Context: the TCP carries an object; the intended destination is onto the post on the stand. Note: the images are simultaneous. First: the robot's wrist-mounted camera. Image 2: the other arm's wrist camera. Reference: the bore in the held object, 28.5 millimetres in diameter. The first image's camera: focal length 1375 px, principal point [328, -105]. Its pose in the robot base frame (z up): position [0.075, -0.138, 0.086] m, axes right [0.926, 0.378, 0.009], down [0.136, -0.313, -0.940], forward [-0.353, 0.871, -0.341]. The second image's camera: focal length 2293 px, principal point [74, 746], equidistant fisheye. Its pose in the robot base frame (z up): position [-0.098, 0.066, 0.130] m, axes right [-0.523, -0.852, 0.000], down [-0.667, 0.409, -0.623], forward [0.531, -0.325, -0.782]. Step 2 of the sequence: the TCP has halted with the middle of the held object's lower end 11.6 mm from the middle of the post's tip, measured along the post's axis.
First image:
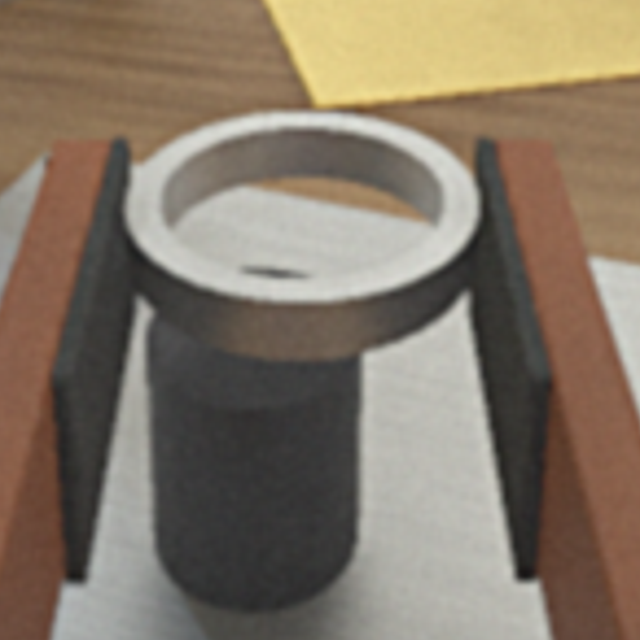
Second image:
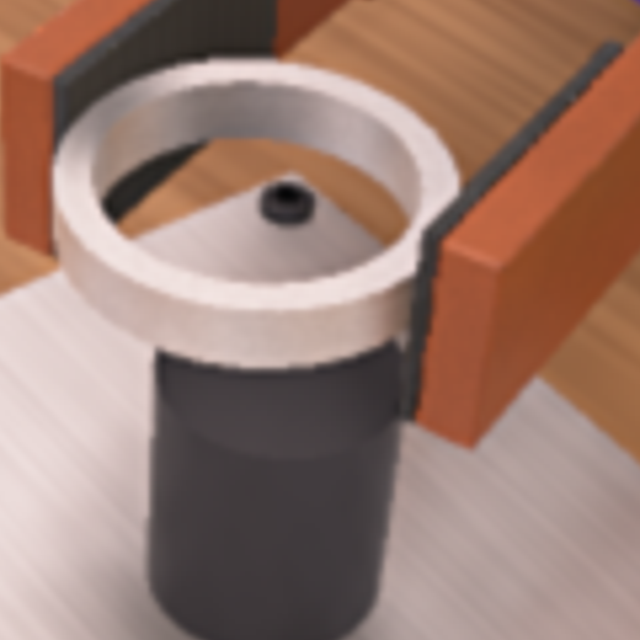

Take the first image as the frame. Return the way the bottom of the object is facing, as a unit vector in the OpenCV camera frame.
[0.00, 0.95, 0.33]
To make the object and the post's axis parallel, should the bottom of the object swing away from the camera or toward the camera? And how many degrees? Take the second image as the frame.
toward, 0.9°
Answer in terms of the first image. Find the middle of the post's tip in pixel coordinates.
[254, 333]
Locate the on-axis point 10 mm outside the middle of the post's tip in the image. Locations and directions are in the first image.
[253, 252]
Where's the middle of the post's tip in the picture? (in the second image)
[281, 369]
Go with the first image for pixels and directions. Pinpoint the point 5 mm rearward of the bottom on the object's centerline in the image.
[302, 208]
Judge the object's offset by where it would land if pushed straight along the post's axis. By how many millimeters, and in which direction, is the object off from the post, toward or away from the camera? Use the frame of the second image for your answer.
4 mm away from the camera
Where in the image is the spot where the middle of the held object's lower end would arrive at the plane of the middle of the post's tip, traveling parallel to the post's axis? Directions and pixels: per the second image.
[246, 334]
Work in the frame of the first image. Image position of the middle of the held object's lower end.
[302, 251]
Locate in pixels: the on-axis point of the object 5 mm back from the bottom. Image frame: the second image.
[256, 191]
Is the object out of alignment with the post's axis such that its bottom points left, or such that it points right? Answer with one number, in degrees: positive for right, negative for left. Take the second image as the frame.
0.2
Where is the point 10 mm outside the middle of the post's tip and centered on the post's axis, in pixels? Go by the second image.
[289, 283]
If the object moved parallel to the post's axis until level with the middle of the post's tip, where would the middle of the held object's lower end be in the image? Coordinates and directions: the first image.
[302, 345]
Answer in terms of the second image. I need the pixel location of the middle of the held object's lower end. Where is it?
[253, 235]
